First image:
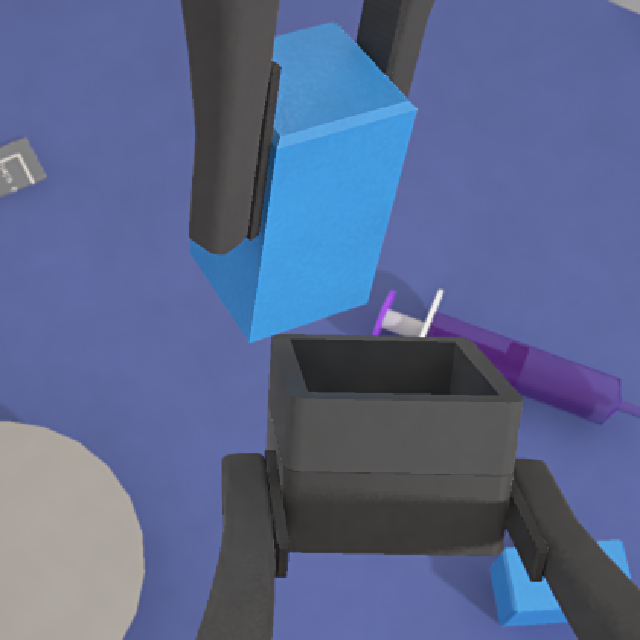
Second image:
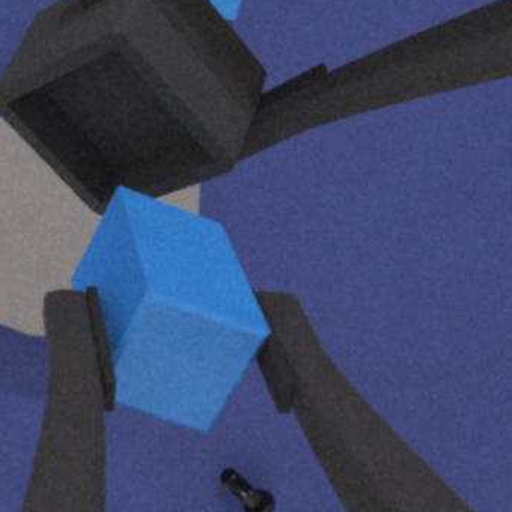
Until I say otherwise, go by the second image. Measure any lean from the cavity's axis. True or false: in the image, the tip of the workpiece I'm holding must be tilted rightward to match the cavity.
True
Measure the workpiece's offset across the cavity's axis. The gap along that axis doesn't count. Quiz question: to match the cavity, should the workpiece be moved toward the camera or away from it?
Toward it
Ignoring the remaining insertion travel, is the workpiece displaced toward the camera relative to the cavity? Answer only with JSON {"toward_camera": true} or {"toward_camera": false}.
{"toward_camera": false}
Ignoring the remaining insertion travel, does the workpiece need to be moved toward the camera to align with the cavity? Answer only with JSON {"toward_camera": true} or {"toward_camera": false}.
{"toward_camera": true}
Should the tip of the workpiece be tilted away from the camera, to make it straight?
No
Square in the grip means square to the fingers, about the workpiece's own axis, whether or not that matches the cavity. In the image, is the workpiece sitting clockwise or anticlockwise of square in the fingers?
clockwise
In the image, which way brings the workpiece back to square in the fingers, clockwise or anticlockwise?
anticlockwise
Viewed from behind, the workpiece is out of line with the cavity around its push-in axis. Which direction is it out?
Counterclockwise
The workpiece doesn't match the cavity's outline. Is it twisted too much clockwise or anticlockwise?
anticlockwise
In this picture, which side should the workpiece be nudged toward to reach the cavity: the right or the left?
It should be nudged toward the left.
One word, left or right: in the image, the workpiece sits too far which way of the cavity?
right
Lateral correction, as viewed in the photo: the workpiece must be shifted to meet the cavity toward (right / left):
Left
